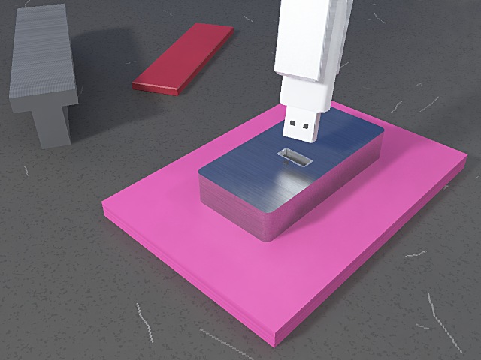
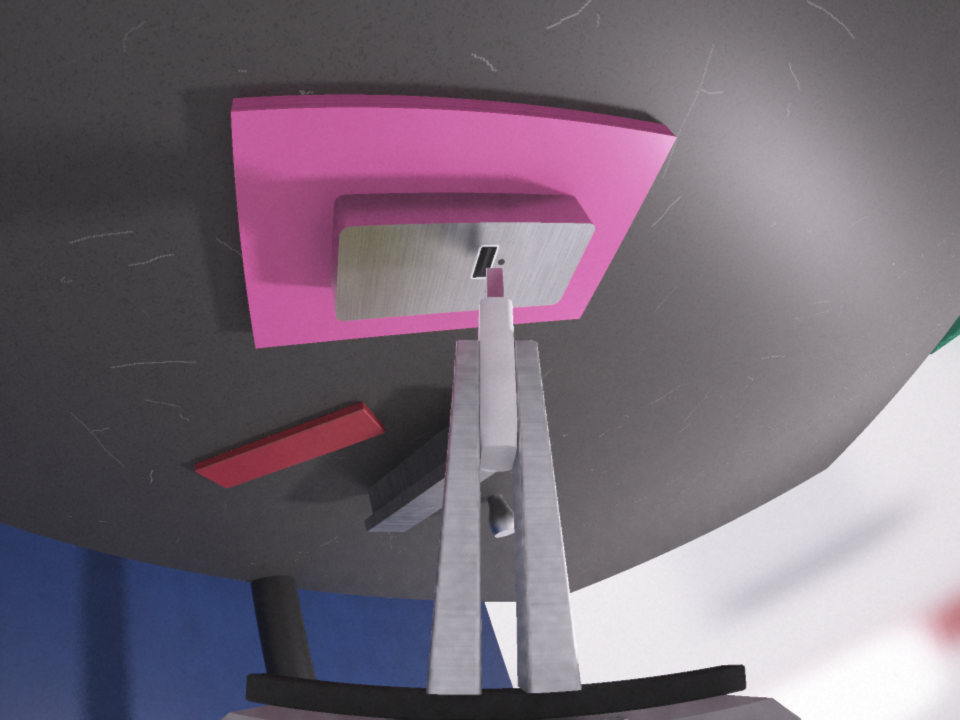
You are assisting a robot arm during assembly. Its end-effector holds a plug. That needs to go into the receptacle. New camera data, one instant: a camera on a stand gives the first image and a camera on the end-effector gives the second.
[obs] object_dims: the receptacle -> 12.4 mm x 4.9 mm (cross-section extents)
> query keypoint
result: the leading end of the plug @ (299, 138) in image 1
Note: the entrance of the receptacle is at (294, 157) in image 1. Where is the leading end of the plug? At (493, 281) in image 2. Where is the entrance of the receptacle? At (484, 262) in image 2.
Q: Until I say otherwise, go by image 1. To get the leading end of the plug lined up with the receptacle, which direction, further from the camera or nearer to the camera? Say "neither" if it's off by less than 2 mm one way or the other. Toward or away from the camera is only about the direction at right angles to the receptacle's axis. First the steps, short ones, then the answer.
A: Image 1: tip at (299, 138), receptacle at (294, 157)
Image 2: tip at (493, 281), receptacle at (484, 262)
Let g be the gap along the axis, d the offset away from image 1's camera, and s the offset to the right in image 1
s ≈ 1.2 mm
In image 1 it looks 7.2 mm out along the axis: 0.82 g + 0.57 d = 7.2
In image 2 it looks 0.2 mm across the axis (right is positive): -0.99 d - 0.11 s = 0.2
Solving: g = 9.0 mm, d = -0.3 mm
So: neither
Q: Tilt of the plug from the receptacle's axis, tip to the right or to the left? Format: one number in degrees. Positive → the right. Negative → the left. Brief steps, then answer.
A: Tip at (299, 138)
20 mm back along its center line: (307, 85)
If it were straight, that would be at (302, 89)
The difference has a component of 4.4 px to the right
At about 2.86 px/mm, that's 4.4 / 2.86 = 1.5 mm
Its rear end leans asin(1.5 / 20) = 4° that way, so its tip points to the left
So: -4
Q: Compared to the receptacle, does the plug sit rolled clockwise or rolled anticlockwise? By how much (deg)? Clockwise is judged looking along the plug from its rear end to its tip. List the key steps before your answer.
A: Across its tip, its midline runs from (284, 134) to (314, 142)
Matched to the receptacle, that would run from (286, 134) to (312, 142)
So it's rolled about 13° anticlockwise
So: 13 degrees anticlockwise
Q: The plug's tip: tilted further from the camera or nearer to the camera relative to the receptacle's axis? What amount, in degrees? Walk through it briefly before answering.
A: If it were straight, the plug would be seen about 58° from end-on
It's seen about 74° from end-on
Its rear end leans 74 - 58 = 16° further from the camera, so its tip points nearer to the camera
So: 16 degrees nearer
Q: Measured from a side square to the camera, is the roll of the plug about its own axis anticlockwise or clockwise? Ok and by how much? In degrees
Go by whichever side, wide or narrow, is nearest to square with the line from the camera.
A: 22 degrees clockwise
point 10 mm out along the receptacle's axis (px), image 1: (296, 135)
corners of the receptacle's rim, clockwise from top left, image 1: (278, 153), (286, 148), (311, 161), (303, 166)
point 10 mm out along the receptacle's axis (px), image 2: (495, 287)
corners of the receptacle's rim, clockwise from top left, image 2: (481, 246), (497, 246), (487, 277), (471, 277)
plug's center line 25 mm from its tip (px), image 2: (495, 359)
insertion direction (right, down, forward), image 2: [-0.30, -0.79, 0.53]
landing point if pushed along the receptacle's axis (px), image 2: (484, 259)
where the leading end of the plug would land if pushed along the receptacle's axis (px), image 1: (297, 158)
